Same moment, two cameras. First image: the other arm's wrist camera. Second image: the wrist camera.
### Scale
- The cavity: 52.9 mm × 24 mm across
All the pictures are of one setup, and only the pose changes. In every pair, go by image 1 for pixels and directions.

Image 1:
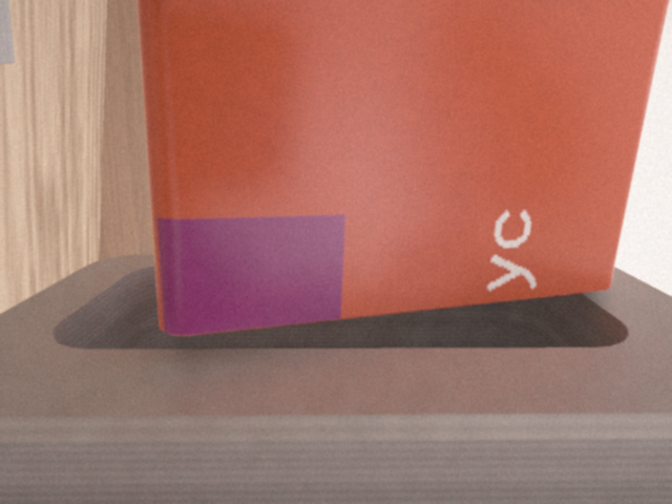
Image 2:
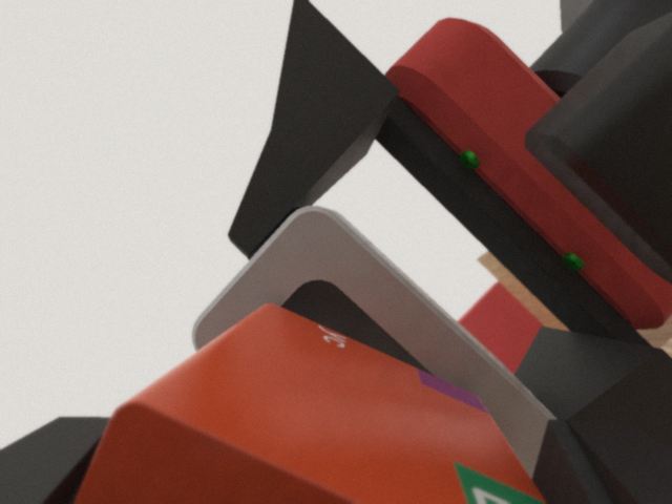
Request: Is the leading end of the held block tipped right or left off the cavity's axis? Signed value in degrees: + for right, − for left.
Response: -2.2

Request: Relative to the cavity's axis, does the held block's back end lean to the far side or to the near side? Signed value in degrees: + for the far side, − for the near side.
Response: 0.1

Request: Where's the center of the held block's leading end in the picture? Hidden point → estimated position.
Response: [392, 279]

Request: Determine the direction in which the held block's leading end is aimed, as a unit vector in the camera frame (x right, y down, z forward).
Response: [-0.04, 0.96, 0.26]

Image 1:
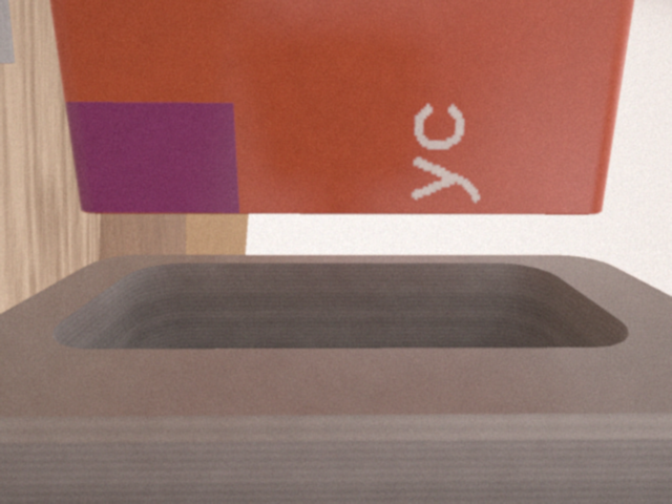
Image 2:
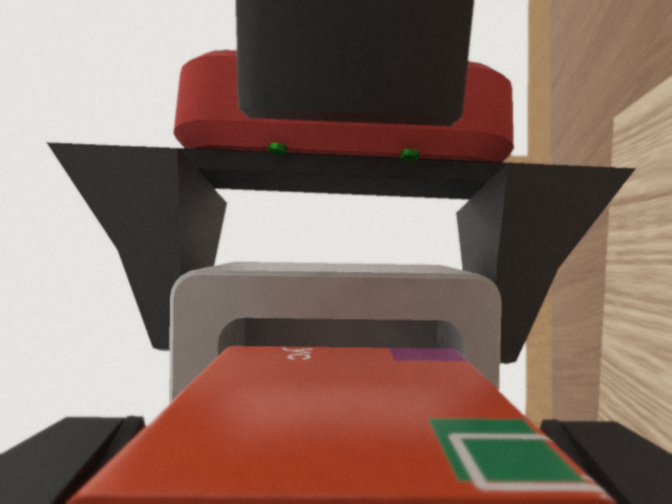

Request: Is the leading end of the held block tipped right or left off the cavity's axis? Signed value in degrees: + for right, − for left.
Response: 0.0

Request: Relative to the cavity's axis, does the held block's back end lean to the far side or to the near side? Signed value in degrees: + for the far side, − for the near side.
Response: 0.0

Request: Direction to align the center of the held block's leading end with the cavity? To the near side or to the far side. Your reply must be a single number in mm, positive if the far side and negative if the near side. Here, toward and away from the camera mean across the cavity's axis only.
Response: 0.0

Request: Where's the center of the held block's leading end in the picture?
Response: [343, 198]

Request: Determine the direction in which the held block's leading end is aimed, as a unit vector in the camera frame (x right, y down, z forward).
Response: [-0.01, 0.97, 0.26]
